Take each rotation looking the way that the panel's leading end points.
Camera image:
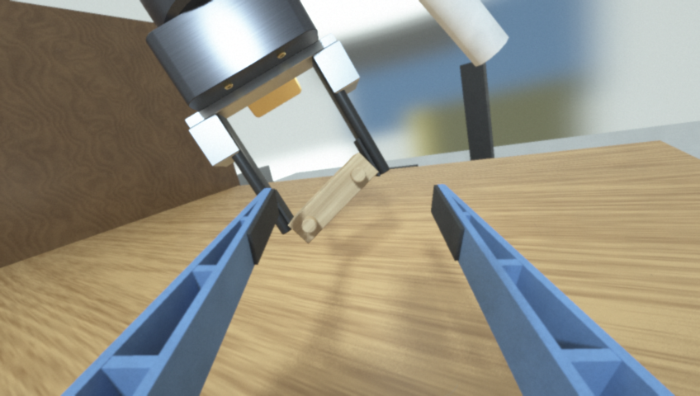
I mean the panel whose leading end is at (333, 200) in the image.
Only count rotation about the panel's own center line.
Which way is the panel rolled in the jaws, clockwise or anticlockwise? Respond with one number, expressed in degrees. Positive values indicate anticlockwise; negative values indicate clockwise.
-14
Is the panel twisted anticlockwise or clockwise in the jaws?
Clockwise
